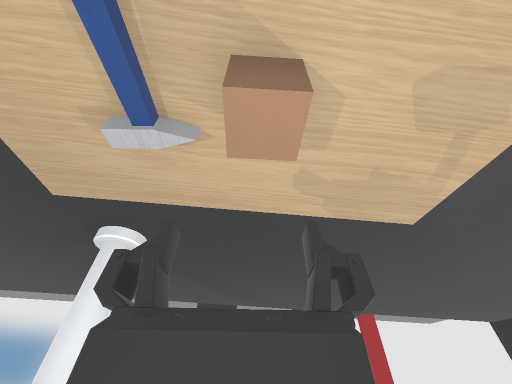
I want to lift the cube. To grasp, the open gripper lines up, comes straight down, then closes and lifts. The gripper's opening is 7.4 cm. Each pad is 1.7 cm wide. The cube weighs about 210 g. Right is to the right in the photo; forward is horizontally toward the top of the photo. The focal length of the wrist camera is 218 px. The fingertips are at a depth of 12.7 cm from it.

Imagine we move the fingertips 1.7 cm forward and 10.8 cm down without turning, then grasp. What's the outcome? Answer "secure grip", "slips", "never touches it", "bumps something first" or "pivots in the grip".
bumps something first

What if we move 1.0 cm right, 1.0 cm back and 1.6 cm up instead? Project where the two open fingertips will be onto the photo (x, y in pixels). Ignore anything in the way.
(192, 261) and (321, 264)

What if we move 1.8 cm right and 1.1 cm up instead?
(203, 244) and (338, 247)

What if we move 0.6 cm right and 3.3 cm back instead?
(199, 252) and (305, 254)

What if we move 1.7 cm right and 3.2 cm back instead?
(213, 252) and (320, 254)
